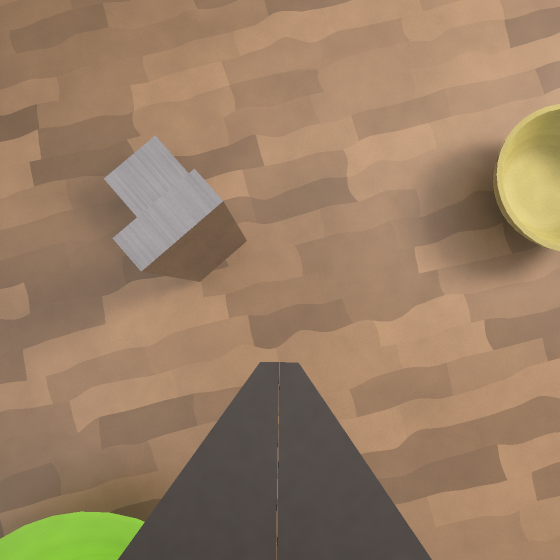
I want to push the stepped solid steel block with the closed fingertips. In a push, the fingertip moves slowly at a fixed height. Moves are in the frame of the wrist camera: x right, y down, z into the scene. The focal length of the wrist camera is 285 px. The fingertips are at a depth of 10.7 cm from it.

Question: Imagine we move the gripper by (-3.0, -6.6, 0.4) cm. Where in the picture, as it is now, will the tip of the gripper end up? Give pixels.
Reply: (201, 199)

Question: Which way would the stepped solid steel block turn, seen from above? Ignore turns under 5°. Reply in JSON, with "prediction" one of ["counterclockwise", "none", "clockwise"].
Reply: {"prediction": "counterclockwise"}
